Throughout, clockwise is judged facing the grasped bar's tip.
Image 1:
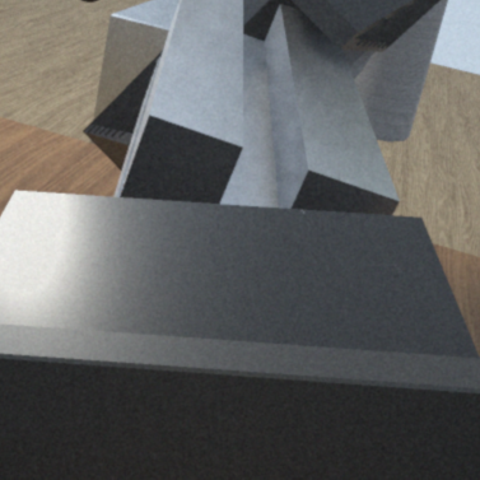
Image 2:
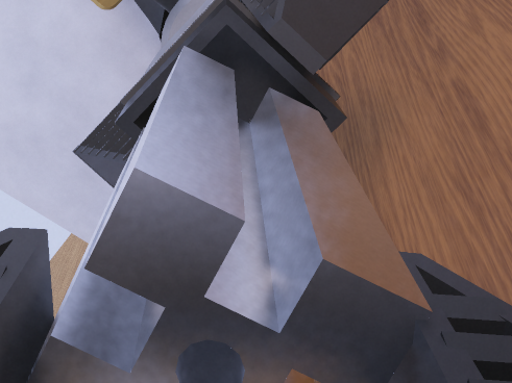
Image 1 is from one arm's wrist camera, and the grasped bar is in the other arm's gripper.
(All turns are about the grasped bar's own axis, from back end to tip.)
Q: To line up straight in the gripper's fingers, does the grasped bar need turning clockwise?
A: yes
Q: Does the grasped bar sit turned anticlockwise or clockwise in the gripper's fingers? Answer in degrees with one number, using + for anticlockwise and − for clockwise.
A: 24
